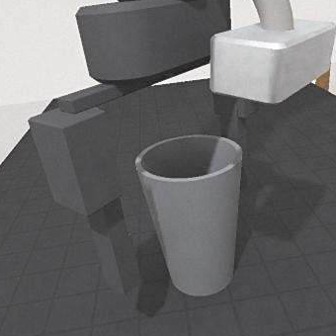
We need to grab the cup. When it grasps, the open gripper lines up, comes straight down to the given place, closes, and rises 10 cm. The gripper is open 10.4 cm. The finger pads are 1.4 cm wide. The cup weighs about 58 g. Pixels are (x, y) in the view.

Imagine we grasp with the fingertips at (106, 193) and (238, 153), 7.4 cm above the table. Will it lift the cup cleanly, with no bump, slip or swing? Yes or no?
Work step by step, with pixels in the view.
Way in: clear.
The fingers overlap it by 2.4 cm from their tips.
They meet a corner or a slope.
That's too steep for friction to hold.
Answer: No
